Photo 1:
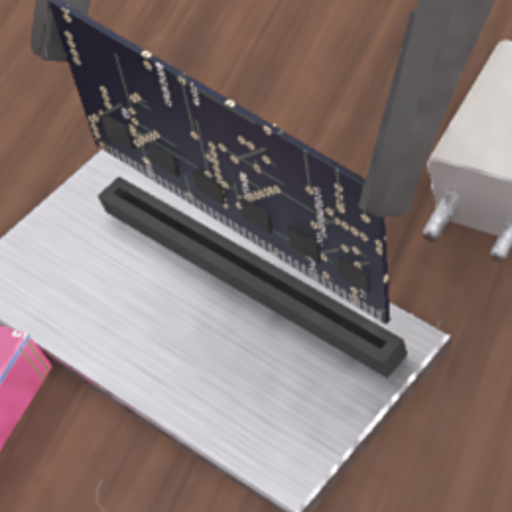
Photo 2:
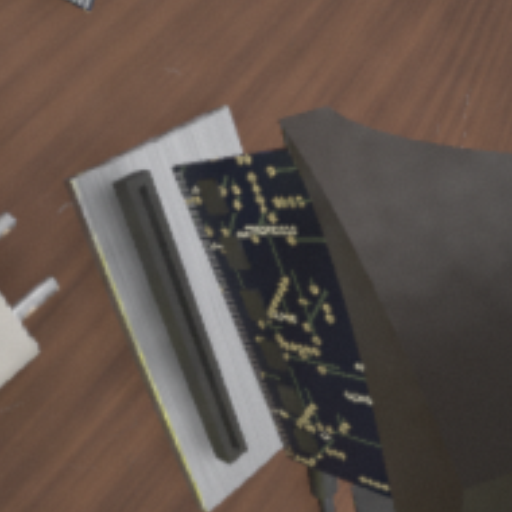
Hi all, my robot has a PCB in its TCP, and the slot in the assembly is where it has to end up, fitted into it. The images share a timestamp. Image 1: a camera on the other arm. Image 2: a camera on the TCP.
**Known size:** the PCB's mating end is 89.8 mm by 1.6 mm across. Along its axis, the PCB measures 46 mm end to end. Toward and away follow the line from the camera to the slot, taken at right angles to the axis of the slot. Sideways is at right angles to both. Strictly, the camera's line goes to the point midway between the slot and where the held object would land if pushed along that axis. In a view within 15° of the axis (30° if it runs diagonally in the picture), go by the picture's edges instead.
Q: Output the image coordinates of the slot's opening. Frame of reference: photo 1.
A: [243, 264]

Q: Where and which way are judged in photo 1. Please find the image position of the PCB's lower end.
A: [238, 230]

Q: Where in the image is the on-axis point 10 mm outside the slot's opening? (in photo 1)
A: [233, 239]

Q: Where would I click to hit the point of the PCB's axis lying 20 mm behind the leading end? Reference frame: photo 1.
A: [226, 173]

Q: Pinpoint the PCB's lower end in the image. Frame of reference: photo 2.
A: [237, 326]

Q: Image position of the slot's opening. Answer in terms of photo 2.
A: [194, 334]

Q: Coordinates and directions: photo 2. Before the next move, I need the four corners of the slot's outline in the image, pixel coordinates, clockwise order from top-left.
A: [139, 192], [147, 189], [239, 445], [233, 450]

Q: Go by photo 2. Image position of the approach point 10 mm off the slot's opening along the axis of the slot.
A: [218, 340]

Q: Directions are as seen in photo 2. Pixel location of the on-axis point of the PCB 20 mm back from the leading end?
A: [290, 337]

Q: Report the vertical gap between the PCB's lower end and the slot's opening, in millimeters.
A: 19 mm

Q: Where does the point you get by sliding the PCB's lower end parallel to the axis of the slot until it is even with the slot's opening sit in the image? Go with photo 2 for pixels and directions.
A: [191, 315]

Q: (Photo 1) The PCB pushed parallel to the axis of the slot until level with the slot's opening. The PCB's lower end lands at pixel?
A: [256, 276]

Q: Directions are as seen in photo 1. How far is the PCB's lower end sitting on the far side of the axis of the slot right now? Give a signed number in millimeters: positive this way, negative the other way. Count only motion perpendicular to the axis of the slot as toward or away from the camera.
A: -5

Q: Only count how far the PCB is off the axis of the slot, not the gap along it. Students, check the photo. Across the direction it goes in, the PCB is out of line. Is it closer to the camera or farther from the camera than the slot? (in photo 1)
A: Closer

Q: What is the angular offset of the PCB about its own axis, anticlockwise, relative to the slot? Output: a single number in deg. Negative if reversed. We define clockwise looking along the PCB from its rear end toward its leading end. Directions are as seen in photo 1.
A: 0

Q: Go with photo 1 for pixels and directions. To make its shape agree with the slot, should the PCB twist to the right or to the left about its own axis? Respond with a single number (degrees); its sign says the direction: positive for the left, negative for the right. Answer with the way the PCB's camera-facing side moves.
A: 0
